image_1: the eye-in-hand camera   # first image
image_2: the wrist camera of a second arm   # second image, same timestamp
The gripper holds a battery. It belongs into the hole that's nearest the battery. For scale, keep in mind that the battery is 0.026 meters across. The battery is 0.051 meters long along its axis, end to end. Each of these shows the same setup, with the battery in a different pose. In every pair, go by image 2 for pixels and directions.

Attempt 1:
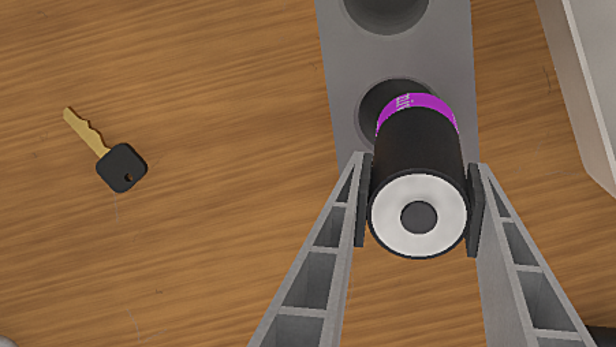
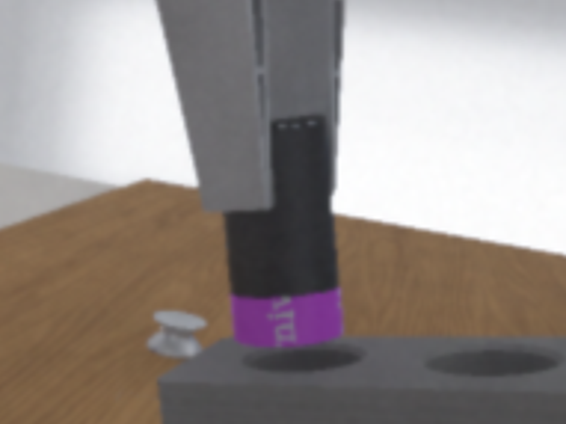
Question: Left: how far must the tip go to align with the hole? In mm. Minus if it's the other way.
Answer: -3

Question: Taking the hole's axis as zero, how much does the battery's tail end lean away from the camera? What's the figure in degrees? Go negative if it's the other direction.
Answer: 0

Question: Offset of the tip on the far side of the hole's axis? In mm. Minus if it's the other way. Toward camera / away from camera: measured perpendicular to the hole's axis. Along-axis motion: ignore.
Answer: -5

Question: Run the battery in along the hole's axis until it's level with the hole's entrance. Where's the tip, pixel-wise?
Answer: (290, 362)

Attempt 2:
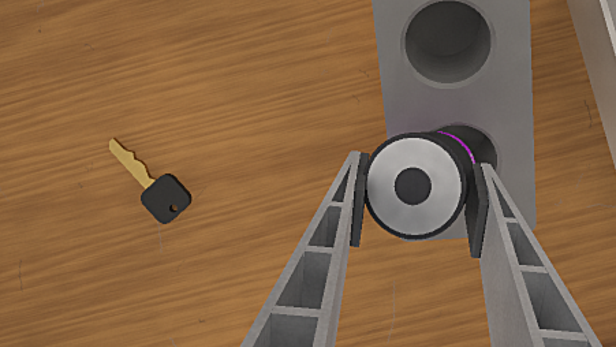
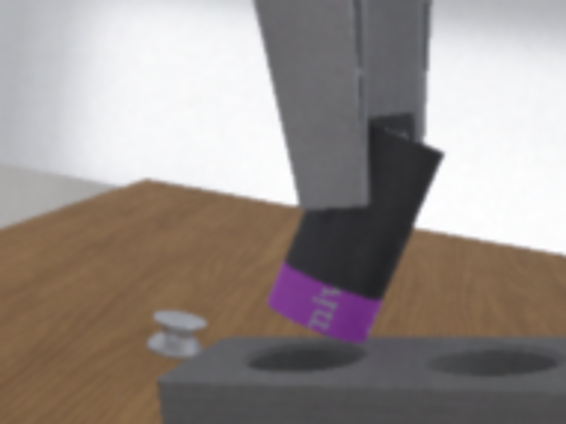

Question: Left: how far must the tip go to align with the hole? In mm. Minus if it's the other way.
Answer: 4

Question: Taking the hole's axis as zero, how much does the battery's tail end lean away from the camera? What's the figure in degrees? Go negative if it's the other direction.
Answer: -1

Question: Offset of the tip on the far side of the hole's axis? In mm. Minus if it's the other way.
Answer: 6

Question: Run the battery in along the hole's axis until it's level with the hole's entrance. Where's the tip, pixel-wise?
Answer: (317, 349)

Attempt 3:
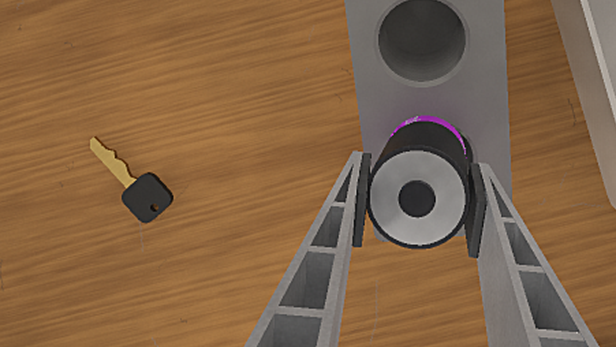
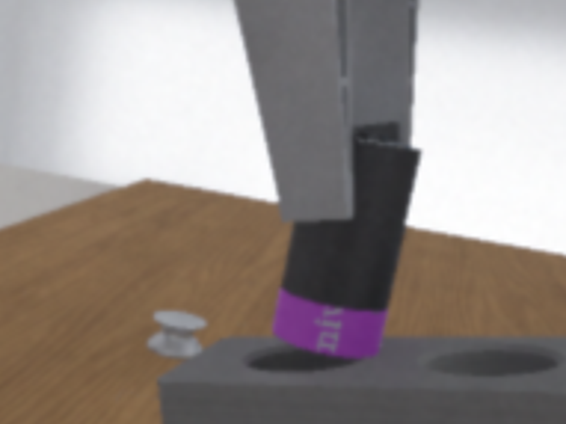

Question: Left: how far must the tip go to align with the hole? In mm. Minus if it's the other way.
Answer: 5

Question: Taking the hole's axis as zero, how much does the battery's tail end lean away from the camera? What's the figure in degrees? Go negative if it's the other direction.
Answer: -2

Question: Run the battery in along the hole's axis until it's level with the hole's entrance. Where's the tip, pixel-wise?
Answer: (325, 354)

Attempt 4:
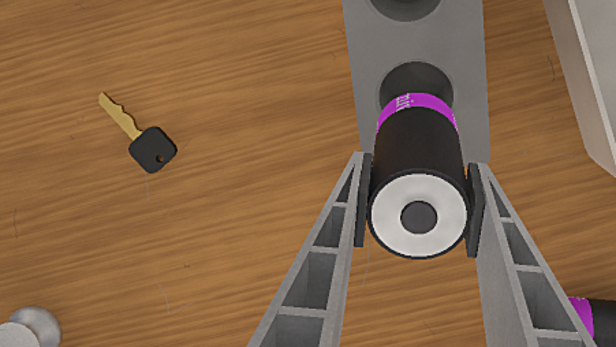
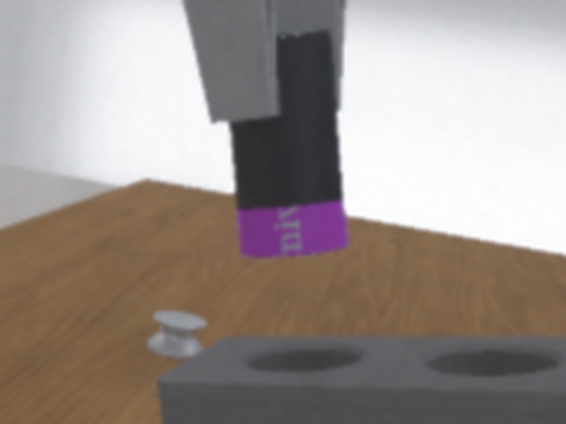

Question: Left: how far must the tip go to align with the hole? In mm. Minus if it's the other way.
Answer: 0

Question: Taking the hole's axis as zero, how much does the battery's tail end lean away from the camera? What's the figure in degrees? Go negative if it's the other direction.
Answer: 0

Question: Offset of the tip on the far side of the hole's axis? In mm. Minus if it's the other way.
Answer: 0

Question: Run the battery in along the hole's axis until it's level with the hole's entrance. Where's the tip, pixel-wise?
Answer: (303, 356)
